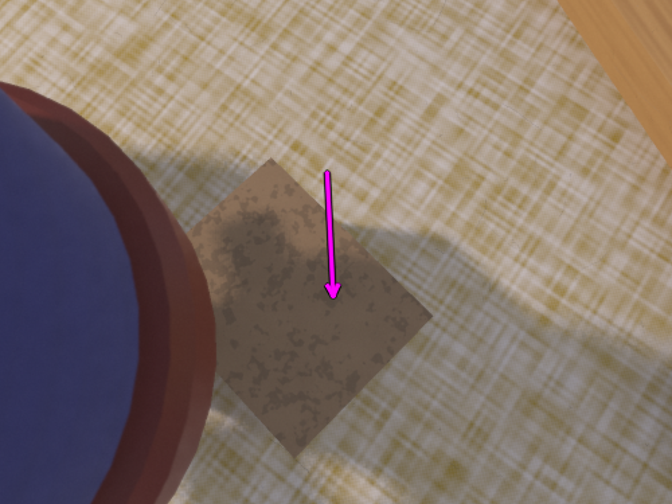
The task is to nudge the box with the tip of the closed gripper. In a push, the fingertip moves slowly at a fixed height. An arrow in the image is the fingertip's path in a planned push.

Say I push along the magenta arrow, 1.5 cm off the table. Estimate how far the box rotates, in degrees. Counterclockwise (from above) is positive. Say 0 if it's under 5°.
-25
